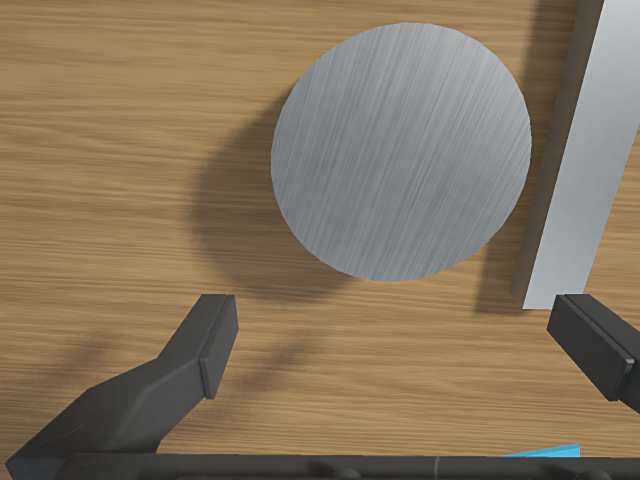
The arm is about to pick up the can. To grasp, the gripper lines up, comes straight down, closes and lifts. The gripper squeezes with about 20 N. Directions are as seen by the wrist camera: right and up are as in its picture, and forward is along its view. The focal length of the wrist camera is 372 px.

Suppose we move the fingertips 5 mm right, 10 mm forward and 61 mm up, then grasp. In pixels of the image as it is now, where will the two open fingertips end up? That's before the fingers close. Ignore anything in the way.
(259, 118) and (545, 116)

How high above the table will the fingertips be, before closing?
31 mm

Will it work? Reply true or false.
true
